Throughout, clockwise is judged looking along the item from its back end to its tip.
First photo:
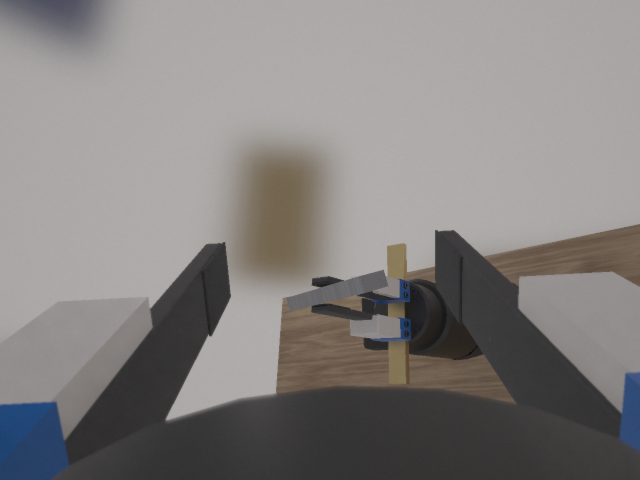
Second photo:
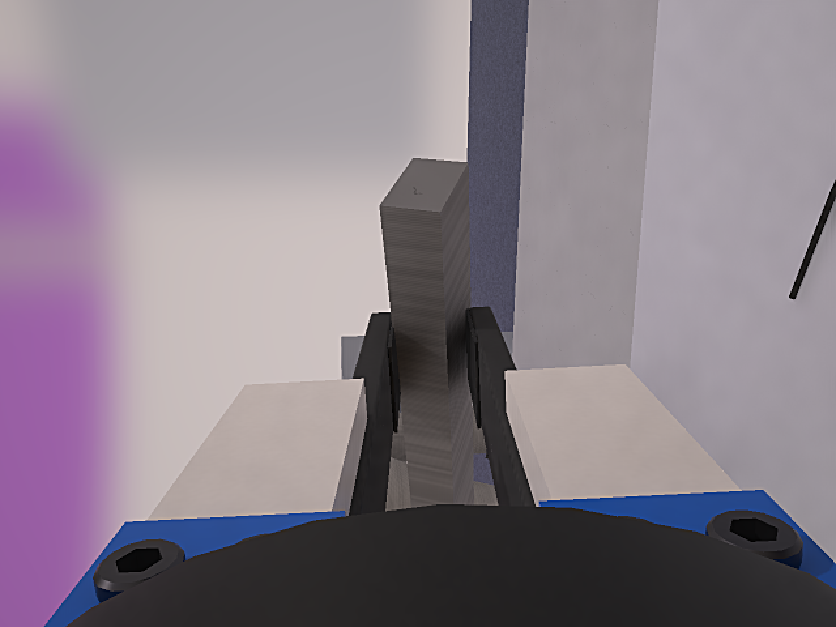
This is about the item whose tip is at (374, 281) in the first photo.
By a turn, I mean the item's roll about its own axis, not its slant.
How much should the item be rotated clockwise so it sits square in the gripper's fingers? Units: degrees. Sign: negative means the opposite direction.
-19

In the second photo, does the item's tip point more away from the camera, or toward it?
away
